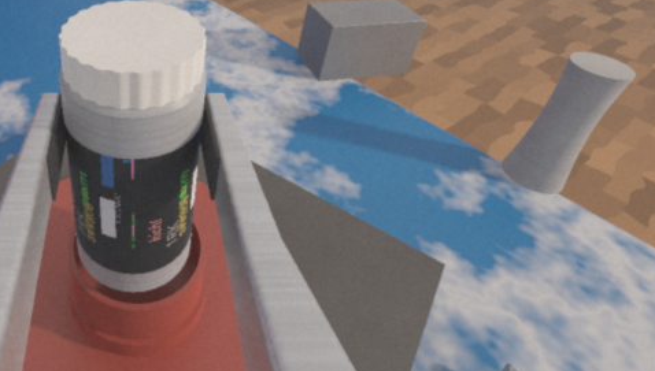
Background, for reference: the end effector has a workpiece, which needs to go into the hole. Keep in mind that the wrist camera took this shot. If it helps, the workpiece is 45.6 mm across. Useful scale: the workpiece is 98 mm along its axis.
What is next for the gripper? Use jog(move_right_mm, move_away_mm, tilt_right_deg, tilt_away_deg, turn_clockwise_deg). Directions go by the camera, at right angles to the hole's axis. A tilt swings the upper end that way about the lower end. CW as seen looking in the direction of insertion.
jog(1.4, 1.9, 0, 0, 0)
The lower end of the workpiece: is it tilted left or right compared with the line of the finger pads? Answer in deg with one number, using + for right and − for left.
0
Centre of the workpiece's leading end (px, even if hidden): (133, 240)
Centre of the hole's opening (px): (136, 241)
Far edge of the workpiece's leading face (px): (134, 200)
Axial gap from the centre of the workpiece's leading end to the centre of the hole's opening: 3 mm
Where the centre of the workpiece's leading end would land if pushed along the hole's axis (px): (133, 245)
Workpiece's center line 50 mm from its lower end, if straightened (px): (133, 151)
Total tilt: 0 deg
